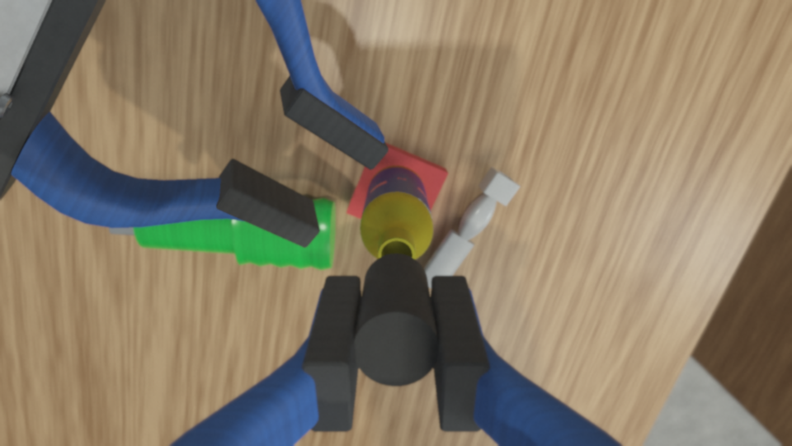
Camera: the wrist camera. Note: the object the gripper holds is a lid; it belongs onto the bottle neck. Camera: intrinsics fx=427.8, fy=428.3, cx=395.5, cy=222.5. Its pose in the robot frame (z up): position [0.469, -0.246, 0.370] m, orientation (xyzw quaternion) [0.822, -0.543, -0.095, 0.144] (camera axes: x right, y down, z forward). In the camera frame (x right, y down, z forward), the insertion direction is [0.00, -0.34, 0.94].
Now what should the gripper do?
Tilt the lid's back end 2.6 degrees away from the camera, pivoting on its leading end. Move the lid 3.4 mm away from the camera. Then guide it straight on.

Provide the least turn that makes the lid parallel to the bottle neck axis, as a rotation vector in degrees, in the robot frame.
[1, -2, 0]

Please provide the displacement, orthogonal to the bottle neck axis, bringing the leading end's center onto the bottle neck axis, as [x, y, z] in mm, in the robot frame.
[-3.0, -1.5, 0.0]

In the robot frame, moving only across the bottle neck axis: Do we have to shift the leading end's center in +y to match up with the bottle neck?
no

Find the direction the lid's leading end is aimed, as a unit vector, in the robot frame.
[-0.04, -0.02, -1.00]

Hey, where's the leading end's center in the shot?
(395, 282)

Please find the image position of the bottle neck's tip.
(396, 255)

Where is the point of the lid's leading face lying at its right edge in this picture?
(427, 282)

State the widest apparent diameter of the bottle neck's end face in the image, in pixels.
38

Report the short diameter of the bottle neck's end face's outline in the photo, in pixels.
35

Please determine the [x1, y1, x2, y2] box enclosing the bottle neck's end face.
[377, 237, 415, 272]

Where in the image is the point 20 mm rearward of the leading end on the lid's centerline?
(395, 322)

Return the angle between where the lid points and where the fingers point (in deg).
8.1

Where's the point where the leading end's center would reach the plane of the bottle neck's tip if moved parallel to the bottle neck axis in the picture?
(395, 245)

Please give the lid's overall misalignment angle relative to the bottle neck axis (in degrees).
2.6

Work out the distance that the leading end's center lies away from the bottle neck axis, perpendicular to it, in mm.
3.4
